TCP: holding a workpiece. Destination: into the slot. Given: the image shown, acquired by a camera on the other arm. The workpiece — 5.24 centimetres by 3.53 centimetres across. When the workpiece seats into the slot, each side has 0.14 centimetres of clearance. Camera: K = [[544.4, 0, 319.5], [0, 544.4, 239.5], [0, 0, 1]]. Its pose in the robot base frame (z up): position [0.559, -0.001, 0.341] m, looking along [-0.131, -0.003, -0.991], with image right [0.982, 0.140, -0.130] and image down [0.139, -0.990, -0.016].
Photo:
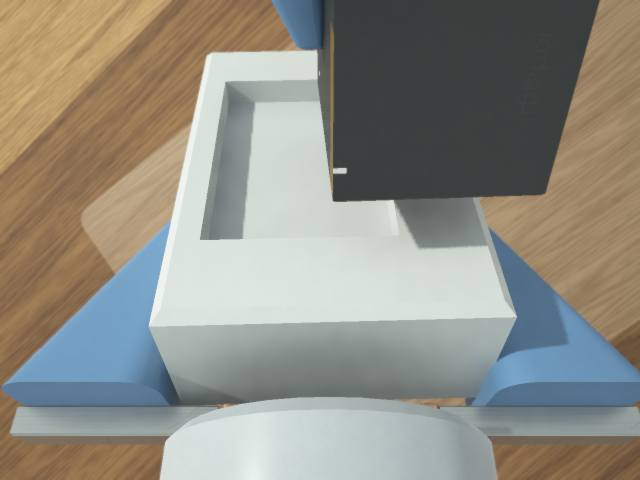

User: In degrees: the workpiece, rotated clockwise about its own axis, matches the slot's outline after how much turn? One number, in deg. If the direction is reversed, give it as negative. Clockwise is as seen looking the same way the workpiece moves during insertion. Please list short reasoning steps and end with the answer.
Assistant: Across its leading end, its midline runs from (326, 133) to (492, 128)
Matched to the slot, that would run from (326, 132) to (493, 129)
So it's rolled about 1° anticlockwise
=> 1
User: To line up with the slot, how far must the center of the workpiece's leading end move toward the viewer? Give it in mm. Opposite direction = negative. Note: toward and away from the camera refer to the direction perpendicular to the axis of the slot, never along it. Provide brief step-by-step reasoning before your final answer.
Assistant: Leading end at (410, 130), slot at (299, 146)
Gap along the axis ≈ 9.2 mm
Pushed straight in, it lands at (405, 165)
Its miss has a component of 14.6 px toward the viewer
Scale that way ≈ 2.9 px/mm
Offset = 14.6 / 2.9 = 5.0 mm
=> -5.0
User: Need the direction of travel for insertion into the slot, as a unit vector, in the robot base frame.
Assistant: [0.00, -0.66, -0.75]
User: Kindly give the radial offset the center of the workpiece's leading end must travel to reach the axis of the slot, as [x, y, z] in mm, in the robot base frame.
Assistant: [-23.9, 1.6, -1.4]
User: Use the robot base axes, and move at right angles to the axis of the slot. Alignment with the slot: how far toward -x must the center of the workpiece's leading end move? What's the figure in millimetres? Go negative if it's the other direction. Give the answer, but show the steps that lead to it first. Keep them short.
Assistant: Move to the right ≈ -23.4 mm, along [0.99, 0.09, -0.08]
Move away from the viewer ≈ 5.0 mm, along [-0.12, 0.74, -0.66]
x: -23.4 × 0.99 + 5.0 × -0.12 = -23.8 mm
=> 23.8
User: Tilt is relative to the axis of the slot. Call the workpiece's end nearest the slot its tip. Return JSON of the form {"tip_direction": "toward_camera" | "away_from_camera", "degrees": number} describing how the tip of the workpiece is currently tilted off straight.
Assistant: {"tip_direction": "toward_camera", "degrees": 11}
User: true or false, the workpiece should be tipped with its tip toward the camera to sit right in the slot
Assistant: false
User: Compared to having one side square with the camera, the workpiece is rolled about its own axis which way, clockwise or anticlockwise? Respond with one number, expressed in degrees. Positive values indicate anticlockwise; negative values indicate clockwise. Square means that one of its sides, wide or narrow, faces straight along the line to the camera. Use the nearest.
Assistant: 13
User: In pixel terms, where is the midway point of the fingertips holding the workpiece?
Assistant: (420, 44)
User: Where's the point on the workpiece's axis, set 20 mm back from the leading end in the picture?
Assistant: (420, 29)
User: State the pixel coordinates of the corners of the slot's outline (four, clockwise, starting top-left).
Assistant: (225, 81), (372, 78), (399, 235), (199, 240)
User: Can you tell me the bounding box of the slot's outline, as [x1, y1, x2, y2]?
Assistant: [199, 78, 399, 240]
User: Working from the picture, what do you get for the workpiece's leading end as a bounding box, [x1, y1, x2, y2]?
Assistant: [320, 82, 539, 202]
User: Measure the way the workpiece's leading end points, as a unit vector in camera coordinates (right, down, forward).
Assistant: [0.01, 0.80, 0.60]
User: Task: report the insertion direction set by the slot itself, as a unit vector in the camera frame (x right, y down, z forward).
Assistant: [0.00, 0.67, 0.74]
